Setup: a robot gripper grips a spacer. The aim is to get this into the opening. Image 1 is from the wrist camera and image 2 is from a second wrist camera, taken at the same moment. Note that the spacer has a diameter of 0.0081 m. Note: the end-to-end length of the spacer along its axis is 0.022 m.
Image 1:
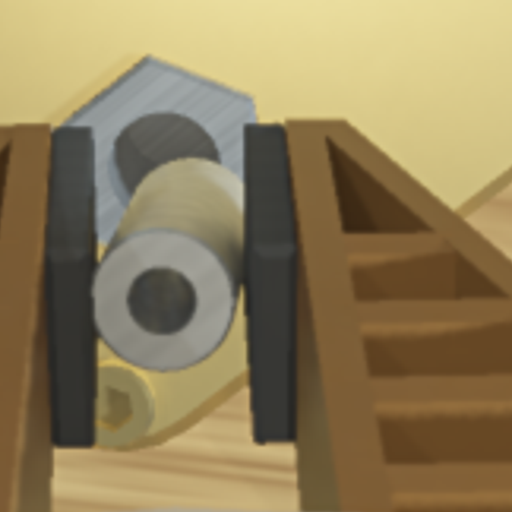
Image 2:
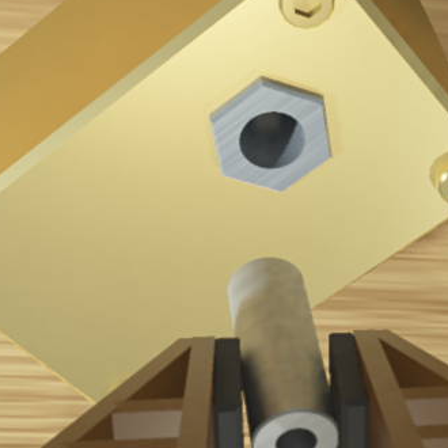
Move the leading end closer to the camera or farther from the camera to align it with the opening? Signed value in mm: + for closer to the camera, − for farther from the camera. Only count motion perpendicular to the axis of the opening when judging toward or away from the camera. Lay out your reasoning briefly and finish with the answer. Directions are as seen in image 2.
Leading end at (266, 287), opening at (272, 140)
Gap along the axis ≈ 27.2 mm
Pushed straight in, it lands at (249, 152)
Its miss has a component of 8.2 px farther from the camera
Scale that way ≈ 6.89 px/mm
Offset = 8.2 / 6.89 = 1.2 mm
Final answer: 1.2

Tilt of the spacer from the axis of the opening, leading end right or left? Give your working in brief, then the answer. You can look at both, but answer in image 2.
Leading end at (266, 287)
20 mm back along its center line: (292, 424)
If it were straight, that would be at (283, 424)
The difference has a component of 9.5 px right
At about 11.04 px/mm, that's 9.5 / 11.04 = 0.9 mm
Its tail end leans asin(0.9 / 20) = 3° that way, so its leading end points left
Final answer: Left

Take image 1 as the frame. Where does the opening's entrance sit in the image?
(164, 168)

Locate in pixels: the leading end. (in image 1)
(192, 222)

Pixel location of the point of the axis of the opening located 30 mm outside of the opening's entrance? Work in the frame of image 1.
(144, 255)

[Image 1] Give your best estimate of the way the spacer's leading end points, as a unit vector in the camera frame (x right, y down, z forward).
[0.08, -0.17, 0.98]

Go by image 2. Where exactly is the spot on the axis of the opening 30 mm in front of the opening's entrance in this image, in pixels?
(296, 291)

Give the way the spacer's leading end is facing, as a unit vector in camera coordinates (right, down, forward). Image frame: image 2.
[-0.15, -0.58, 0.80]

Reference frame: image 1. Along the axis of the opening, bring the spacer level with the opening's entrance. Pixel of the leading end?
(203, 147)
